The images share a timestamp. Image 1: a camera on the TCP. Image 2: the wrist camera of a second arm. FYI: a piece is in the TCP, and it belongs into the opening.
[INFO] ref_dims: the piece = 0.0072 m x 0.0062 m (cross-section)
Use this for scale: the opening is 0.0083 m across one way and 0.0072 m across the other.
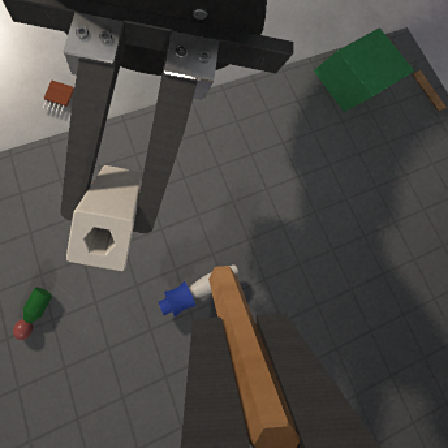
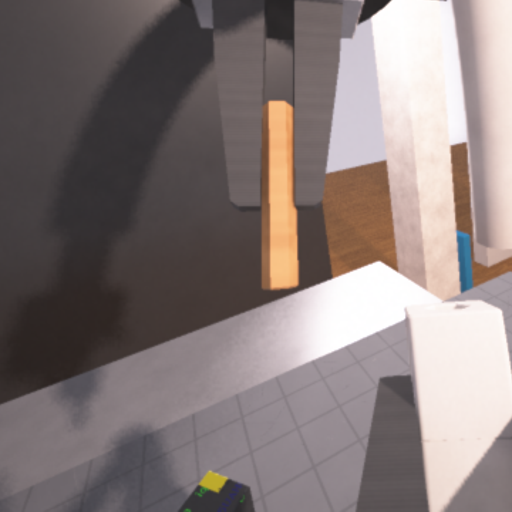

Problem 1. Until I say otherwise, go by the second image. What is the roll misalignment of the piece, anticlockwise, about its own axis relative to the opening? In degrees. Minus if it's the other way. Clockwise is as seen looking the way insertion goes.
16

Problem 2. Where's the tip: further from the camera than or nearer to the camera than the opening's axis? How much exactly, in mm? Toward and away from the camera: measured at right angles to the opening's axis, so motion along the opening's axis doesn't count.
Further, 3.1 mm

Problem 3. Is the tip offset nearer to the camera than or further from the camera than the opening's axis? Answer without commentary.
Further

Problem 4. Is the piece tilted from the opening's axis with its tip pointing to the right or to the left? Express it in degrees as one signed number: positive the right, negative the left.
0

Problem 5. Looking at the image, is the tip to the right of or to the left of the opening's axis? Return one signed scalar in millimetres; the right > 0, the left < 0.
-32.3

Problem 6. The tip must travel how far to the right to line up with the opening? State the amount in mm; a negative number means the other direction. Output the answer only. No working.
32.3
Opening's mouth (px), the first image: [99, 241]
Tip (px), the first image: [222, 276]
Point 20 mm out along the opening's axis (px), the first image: [82, 287]
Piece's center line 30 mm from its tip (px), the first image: [256, 382]
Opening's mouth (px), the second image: [447, 306]
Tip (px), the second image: [280, 288]
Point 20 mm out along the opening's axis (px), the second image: [434, 202]
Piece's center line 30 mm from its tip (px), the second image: [277, 145]
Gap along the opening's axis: 5.4 mm
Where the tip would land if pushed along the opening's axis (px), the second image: [280, 317]
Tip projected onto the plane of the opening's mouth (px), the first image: [218, 265]

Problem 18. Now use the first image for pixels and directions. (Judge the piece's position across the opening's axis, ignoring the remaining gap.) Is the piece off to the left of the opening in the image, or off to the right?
It's off to the right.

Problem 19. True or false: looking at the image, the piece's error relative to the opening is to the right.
True
